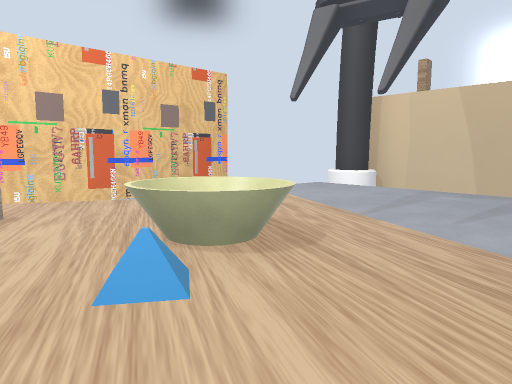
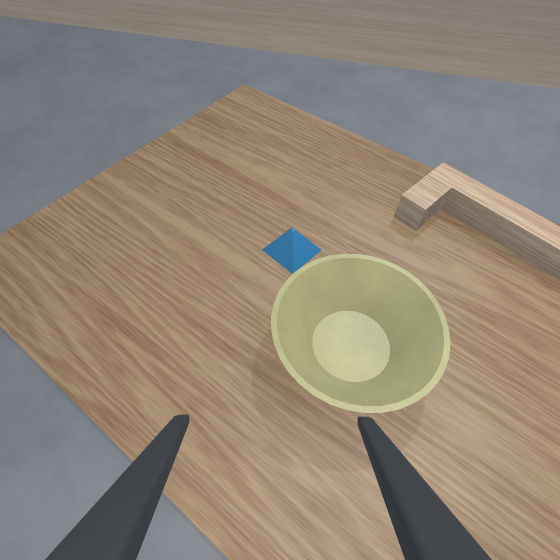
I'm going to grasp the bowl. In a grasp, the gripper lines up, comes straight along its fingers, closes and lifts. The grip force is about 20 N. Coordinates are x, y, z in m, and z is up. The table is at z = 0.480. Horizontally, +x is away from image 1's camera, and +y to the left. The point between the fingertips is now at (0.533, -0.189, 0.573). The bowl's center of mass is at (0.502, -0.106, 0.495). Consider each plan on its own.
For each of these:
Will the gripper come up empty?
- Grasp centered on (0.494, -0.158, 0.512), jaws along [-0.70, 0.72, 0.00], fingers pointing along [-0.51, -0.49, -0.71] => Yes.
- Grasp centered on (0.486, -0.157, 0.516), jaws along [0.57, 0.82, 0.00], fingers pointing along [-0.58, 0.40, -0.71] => Yes.
